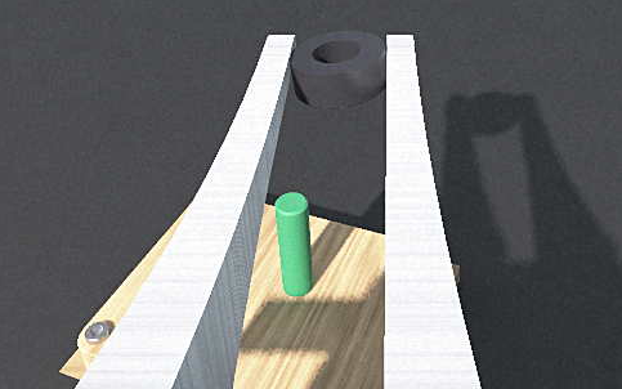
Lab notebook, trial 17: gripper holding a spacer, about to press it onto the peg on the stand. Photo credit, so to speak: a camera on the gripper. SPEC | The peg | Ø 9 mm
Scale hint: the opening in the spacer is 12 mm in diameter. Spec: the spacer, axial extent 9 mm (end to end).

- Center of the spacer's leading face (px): (341, 84)
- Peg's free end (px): (291, 202)
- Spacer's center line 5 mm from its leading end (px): (339, 66)
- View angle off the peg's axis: 48°
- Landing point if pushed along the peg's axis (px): (346, 205)
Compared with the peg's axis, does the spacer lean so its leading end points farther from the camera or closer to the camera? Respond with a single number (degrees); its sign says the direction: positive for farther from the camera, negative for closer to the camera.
-5
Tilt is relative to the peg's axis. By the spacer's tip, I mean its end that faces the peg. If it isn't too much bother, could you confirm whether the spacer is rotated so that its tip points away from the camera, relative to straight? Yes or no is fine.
No
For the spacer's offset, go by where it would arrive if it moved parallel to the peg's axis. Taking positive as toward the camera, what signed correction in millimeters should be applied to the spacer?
-3 mm
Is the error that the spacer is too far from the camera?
No
